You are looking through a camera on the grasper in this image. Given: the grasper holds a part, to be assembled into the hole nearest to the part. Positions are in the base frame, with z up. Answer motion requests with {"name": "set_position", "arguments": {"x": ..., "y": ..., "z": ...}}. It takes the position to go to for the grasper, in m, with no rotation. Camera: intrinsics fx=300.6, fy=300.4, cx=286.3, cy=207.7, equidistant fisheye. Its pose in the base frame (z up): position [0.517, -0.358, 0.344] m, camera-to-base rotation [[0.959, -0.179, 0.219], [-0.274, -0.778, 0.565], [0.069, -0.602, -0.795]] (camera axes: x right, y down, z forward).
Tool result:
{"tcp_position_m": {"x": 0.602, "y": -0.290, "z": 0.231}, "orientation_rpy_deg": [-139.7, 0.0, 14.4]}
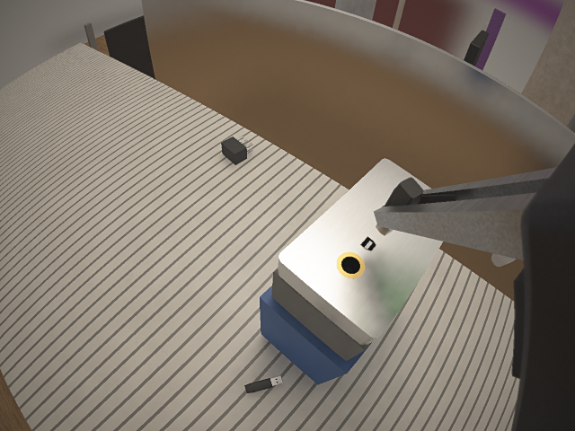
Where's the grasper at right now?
{"x": 0.602, "y": -0.290, "z": 0.231}
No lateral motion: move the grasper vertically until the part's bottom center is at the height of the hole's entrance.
{"name": "set_position", "arguments": {"x": 0.602, "y": -0.290, "z": 0.211}}
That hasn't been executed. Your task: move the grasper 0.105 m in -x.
{"name": "set_position", "arguments": {"x": 0.497, "y": -0.290, "z": 0.231}}
